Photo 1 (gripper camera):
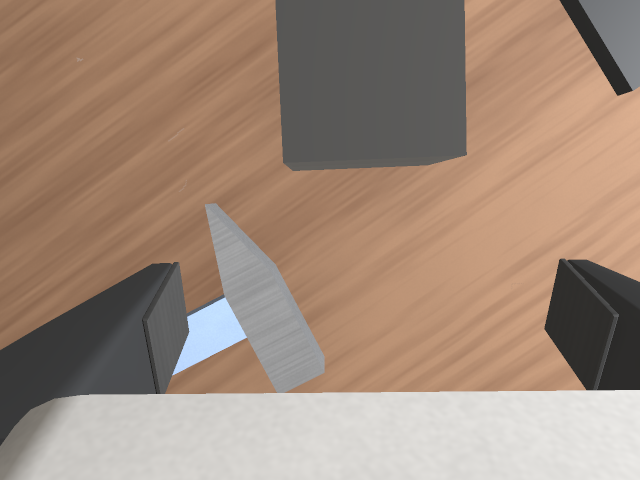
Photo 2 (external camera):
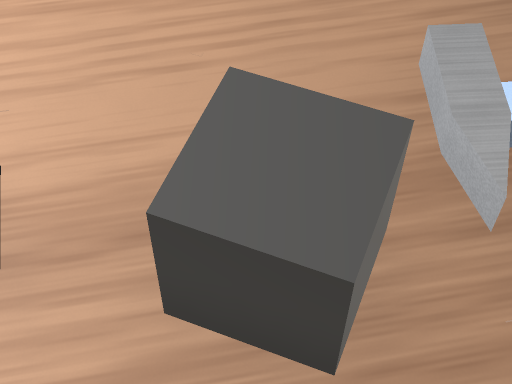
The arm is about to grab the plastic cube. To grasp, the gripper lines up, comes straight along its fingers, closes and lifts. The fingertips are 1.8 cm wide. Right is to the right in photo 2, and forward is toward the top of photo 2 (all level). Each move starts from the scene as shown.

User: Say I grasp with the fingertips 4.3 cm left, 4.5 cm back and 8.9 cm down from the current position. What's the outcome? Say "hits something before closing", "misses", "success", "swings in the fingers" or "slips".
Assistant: hits something before closing

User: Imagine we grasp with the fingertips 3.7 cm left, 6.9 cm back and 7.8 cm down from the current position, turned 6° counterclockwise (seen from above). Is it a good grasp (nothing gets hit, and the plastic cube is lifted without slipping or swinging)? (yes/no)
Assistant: yes

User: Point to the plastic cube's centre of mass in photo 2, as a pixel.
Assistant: (282, 222)
